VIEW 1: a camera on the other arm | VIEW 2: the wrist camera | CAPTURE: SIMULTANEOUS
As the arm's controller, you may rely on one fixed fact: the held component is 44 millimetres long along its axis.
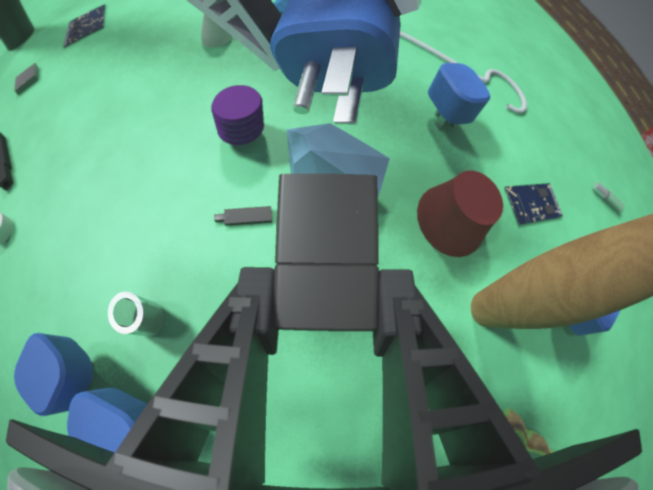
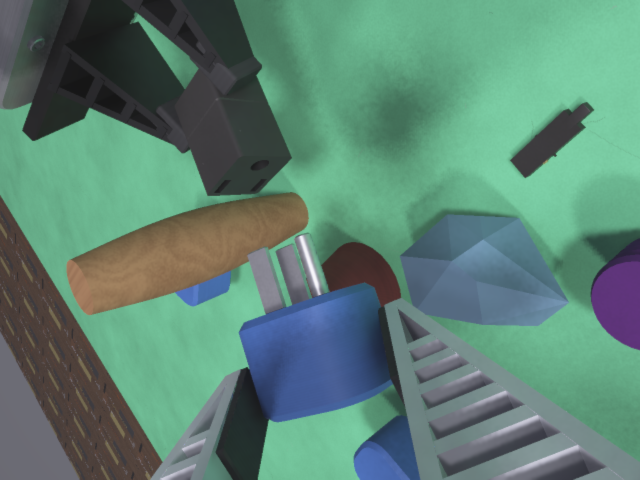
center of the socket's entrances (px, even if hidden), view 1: [327, 188]
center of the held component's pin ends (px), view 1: [321, 110]
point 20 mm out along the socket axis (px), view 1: [329, 115]
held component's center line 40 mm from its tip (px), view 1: [344, 19]
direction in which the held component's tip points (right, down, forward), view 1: [-0.18, 0.97, -0.19]
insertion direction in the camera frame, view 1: [-0.02, 0.99, -0.15]
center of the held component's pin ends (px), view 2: [285, 242]
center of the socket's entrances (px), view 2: [249, 176]
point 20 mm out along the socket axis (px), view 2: [274, 238]
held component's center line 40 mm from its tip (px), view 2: [330, 384]
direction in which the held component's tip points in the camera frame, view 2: [-0.31, -0.94, 0.13]
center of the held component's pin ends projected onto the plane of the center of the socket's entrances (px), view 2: [257, 172]
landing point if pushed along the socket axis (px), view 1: [319, 189]
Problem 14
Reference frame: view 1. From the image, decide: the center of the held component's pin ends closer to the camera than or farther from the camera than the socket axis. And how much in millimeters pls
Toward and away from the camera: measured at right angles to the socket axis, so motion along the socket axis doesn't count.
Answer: farther, 1.4 mm
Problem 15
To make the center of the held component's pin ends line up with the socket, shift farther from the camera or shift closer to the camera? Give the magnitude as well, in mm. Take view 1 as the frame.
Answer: closer, 1.4 mm
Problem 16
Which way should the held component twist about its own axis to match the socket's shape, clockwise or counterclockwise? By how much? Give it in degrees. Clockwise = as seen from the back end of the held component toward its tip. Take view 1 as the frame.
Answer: counterclockwise, 14°
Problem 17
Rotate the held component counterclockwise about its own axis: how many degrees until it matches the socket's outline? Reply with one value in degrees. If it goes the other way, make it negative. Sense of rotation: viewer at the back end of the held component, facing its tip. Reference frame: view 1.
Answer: 14
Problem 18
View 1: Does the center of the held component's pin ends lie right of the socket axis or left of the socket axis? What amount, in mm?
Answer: left, 2.0 mm
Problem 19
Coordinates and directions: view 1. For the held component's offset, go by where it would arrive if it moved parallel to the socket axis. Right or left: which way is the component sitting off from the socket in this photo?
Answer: left
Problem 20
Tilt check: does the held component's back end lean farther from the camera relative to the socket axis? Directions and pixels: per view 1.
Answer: yes
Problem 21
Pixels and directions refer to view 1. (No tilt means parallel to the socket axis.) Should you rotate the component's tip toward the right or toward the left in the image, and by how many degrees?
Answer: Toward the right, 9°
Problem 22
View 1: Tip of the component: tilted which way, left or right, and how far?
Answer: 9° to the left
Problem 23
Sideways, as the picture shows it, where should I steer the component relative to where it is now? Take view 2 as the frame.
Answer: Further left
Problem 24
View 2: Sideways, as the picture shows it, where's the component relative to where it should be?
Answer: Too far right
